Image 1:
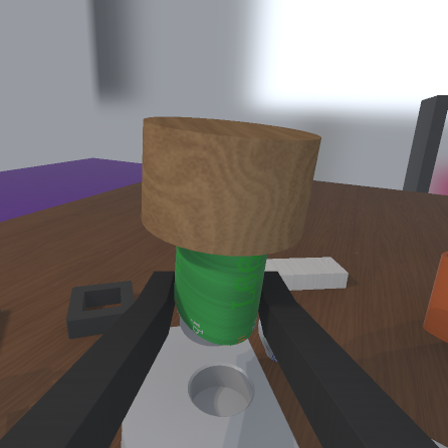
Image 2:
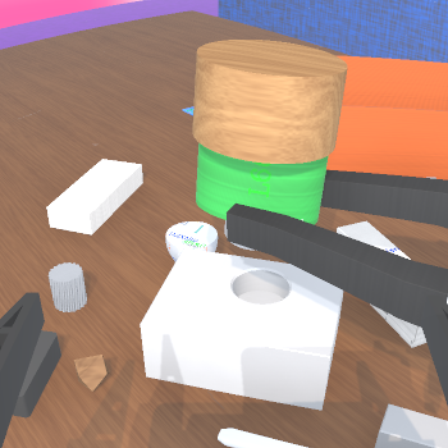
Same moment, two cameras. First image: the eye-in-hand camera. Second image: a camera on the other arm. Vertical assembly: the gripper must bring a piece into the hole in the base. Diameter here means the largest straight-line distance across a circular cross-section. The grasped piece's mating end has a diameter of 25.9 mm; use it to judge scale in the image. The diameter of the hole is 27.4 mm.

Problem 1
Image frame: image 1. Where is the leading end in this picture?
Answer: (210, 325)
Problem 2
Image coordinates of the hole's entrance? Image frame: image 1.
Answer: (221, 387)
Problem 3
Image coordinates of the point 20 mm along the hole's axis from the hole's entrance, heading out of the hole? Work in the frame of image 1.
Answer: (223, 349)
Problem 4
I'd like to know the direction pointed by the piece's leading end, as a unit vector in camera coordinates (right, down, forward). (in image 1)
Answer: [-0.09, 0.94, 0.33]
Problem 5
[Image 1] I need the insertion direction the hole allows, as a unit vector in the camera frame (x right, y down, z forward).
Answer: [-0.04, 0.95, 0.30]
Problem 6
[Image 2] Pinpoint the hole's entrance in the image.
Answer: (261, 285)
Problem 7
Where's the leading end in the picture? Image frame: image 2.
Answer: (253, 235)
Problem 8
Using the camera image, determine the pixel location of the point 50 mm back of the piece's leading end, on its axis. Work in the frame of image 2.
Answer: (264, 129)
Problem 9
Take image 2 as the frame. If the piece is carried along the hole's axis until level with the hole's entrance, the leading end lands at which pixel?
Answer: (251, 290)
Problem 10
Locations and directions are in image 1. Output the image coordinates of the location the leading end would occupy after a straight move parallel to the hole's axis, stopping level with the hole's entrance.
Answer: (208, 382)
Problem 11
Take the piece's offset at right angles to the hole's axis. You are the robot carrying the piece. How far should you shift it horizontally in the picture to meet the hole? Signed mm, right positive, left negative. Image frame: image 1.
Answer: +6 mm
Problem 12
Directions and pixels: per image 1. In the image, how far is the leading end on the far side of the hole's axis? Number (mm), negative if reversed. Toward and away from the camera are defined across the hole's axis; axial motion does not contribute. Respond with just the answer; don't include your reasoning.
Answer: +2
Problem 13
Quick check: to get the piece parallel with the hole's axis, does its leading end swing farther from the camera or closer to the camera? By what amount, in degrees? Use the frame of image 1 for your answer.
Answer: closer, 2 deg
